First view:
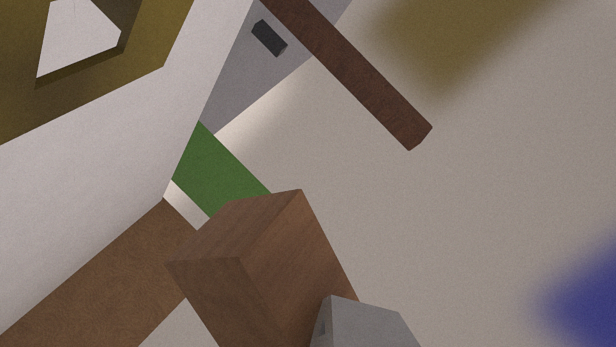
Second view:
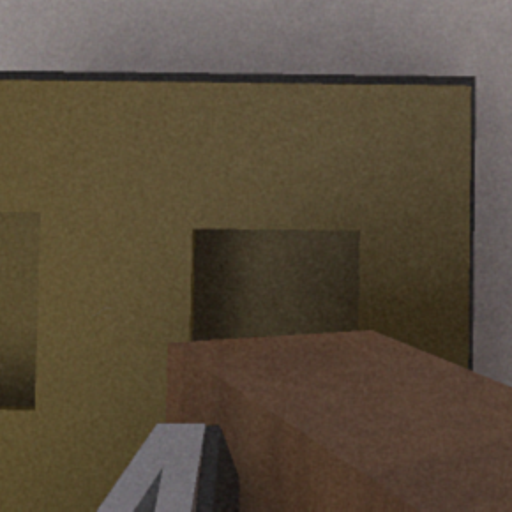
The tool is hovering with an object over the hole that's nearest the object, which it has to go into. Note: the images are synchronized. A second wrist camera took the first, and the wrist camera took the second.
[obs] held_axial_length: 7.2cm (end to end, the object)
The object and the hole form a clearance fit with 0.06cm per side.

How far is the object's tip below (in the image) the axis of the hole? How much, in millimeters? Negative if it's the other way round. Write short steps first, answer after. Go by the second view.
Tip at (269, 444), hole at (274, 314)
Gap along the axis ≈ 45.8 mm
Pushed straight in, it lands at (311, 355)
Its miss has a component of 40.3 px down in the image
Scale that way ≈ 7.47 px/mm
Offset = 40.3 / 7.47 = 5.4 mm
Answer: 5.4

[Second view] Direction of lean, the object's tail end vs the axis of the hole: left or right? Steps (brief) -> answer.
Tip at (269, 444)
20 mm back along its center line: (339, 495)
If it were straight, that would be at (241, 504)
The difference has a component of 95.9 px right
At about 11.34 px/mm, that's 95.9 / 11.34 = 8.5 mm
Its tail end leans asin(8.5 / 20) = 25° that way, so its tip points left
Answer: Right

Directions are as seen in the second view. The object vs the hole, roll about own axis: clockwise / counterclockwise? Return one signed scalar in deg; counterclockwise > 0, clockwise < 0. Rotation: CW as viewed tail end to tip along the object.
0

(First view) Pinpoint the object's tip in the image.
(232, 224)

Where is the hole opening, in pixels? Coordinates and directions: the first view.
(93, 32)

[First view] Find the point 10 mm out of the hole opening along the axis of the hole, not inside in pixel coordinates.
(129, 68)

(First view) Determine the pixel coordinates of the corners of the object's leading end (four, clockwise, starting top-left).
(162, 262), (227, 200), (300, 187), (238, 257)

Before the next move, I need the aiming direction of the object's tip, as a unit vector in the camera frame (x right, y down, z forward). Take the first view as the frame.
[-0.43, -0.84, -0.33]

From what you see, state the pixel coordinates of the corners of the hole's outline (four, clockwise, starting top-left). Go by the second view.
(192, 228), (359, 230), (357, 401), (188, 398)

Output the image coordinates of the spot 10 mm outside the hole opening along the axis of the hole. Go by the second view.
(264, 327)

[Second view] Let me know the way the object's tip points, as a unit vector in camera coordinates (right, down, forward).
[-0.41, 0.07, 0.91]

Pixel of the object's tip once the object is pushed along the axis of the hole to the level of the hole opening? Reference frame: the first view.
(65, 58)
